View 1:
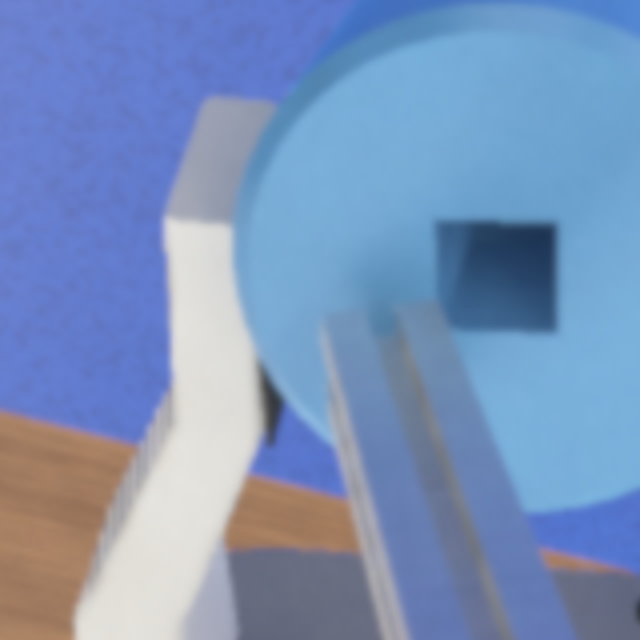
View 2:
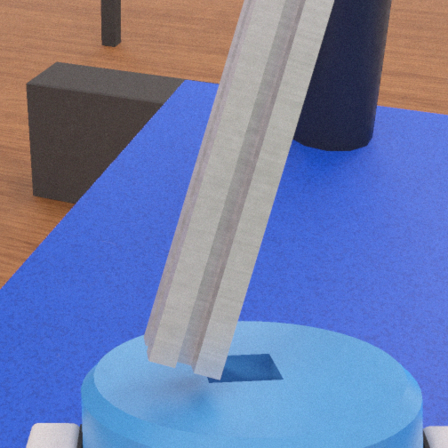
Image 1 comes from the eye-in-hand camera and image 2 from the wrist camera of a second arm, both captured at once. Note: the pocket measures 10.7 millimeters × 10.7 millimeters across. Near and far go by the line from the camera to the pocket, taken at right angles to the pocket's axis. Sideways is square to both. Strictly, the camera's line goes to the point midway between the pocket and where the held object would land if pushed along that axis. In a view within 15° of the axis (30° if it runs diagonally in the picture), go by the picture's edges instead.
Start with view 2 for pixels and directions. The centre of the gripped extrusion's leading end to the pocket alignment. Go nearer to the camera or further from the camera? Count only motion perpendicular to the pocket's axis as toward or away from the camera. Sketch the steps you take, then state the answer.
View 2: tip at x=180, y=357, pocket at x=240, y=367
View 1: tip at x=383, y=359, pocket at x=496, y=277
Let g be the gap along the axis, d the offset away from view 2's camera, and s the offset to the right in view 2
s ≈ -8.6 mm
In view 2 it looks 1.2 mm out along the axis: 0.94 g + 0.35 d + 0.01 s = 1.2
In view 1 it looks 9.7 mm out along the axis: 0.43 g - 0.89 d - 0.17 s = 9.7
Solving: g = 4.1 mm, d = -7.3 mm
So: further
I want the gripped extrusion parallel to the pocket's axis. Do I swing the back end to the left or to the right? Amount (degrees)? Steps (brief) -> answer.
Tip at x=180, y=357
30 mm back along its center line: x=241, y=151
If it were straight, that would be at x=174, y=143
The difference has a component of 67.4 px to the right
At about 7.25 px/mm, that's 67.4 / 7.25 = 9.3 mm
Its back end leans asin(9.3 / 30) = 18° that way, so its tip points to the left
So: 18° left
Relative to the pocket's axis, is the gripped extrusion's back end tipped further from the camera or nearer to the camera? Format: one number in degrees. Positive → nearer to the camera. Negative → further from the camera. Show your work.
If it were straight, the gripped extrusion would be seen about 70° from end-on
It's seen about 73° from end-on
Its back end leans 73 - 70 = 3° further from the camera, so its tip points nearer to the camera
So: -3
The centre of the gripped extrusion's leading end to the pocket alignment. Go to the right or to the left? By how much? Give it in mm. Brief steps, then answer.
Tip at x=180, y=357, pocket at x=240, y=367
Gap along the axis ≈ 4.2 mm
Pushed straight in, it lands at x=181, y=386
Its miss has a component of 60.0 px to the left
Scale that way ≈ 6.95 px/mm
Offset = 60.0 / 6.95 = 8.6 mm
So: 8.6 mm right
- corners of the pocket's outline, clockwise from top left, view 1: x=434, y=218, x=557, y=222, x=557, y=334, x=437, y=330
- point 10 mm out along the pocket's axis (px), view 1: x=481, y=326
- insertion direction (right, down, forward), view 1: [0.00, -0.35, 0.94]
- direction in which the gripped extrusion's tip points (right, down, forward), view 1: [-0.31, -0.33, 0.89]
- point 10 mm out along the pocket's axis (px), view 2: x=239, y=301
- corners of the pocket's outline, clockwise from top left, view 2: x=201, y=356, x=269, y=353, x=283, y=379, x=208, y=383
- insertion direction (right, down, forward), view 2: [0.03, 1.00, 0.05]
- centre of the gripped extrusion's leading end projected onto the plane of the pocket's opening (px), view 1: x=392, y=338
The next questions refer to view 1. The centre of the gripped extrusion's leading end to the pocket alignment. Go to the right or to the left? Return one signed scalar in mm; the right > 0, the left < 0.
+6.7
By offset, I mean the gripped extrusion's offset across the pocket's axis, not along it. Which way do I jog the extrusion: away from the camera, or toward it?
toward
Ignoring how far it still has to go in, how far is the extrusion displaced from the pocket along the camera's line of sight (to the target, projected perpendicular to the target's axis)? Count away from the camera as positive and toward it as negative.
+9.0 mm
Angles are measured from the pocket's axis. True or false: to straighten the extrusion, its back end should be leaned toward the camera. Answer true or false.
false
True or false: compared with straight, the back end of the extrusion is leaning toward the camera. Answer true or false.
true
